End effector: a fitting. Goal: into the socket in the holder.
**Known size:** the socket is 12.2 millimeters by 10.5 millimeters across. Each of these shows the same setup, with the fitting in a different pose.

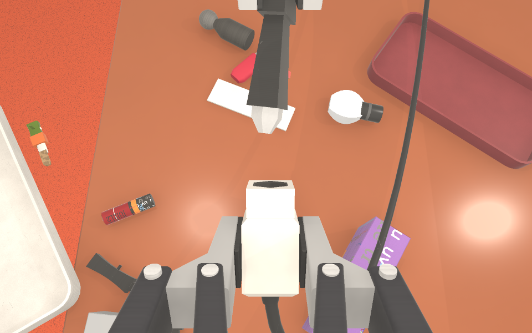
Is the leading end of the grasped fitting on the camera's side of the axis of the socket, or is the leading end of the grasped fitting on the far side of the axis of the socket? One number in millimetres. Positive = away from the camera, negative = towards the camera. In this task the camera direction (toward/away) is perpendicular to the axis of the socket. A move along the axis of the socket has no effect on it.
+0.5
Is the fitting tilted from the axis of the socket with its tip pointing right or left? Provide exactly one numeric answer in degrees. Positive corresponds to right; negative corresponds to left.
-6
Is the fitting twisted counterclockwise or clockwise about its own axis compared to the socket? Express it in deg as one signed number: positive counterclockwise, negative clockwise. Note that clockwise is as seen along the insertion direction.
-17

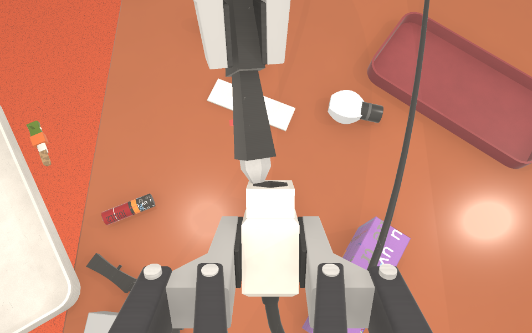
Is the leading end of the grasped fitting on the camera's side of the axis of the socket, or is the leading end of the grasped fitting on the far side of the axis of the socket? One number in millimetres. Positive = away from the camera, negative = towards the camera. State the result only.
+1.3
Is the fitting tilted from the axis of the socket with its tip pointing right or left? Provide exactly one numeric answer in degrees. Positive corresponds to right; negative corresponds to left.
+6
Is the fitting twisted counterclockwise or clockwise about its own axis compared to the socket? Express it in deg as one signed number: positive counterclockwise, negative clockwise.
+24

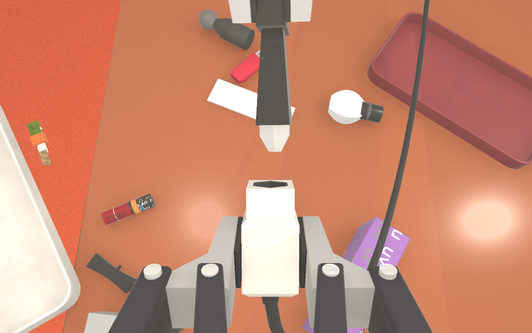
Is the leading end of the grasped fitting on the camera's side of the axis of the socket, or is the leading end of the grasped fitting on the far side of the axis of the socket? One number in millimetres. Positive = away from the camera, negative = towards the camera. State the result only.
-5.6
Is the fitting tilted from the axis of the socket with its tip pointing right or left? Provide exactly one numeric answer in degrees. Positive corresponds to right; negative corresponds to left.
+1
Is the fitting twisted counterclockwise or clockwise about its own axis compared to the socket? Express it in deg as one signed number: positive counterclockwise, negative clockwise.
-7

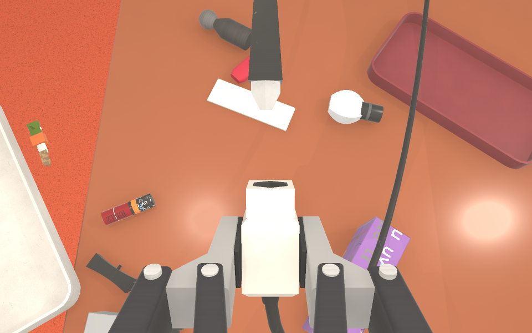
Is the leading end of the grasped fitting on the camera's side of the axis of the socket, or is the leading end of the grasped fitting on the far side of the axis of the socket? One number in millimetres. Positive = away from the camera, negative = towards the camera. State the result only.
-4.4
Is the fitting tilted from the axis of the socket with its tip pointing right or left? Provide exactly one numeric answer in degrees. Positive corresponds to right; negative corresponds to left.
0
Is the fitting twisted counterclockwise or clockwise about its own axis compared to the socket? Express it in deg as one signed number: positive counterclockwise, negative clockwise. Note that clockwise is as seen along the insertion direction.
-1

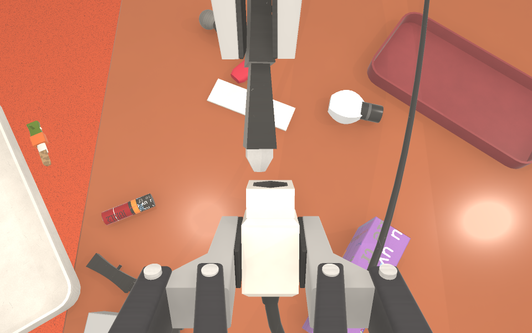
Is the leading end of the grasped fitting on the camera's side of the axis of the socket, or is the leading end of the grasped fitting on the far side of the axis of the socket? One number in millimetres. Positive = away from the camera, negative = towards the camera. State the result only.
+7.5
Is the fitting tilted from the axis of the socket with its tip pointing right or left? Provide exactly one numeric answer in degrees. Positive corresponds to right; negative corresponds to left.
0
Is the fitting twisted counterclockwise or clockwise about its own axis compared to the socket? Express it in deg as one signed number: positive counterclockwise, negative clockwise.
+10

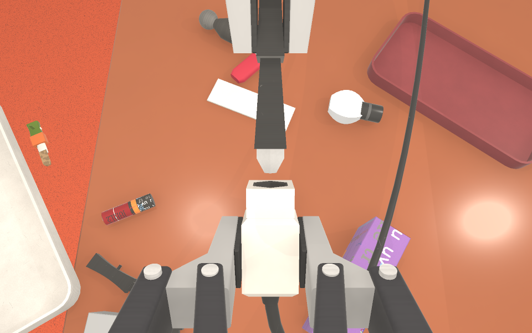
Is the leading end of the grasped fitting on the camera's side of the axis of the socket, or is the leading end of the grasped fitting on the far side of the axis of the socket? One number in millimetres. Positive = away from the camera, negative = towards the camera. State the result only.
0.0
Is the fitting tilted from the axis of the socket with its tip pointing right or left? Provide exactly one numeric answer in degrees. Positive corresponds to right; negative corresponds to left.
0
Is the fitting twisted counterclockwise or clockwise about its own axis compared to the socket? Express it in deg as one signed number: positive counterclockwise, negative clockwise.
0
